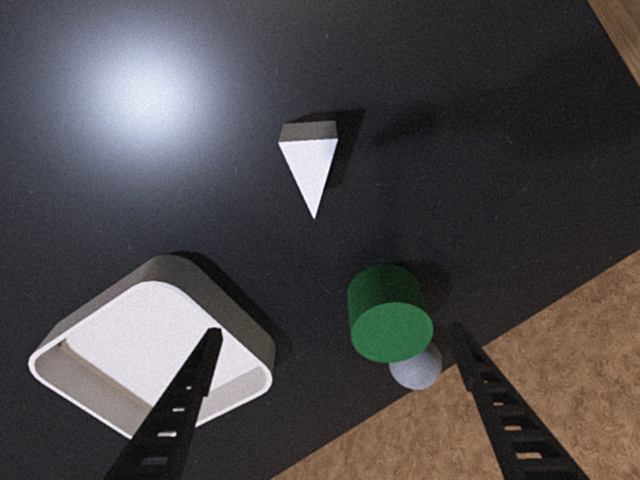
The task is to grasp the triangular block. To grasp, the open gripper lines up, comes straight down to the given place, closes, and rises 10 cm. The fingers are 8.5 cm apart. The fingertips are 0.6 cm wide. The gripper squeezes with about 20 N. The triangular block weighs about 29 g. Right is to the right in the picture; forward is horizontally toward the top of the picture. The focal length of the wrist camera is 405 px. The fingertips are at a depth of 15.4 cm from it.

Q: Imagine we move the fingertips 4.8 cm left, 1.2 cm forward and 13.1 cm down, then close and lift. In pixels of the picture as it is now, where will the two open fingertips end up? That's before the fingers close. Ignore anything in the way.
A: [186, 174] and [319, 171]

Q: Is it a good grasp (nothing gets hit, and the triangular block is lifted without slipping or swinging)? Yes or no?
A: No
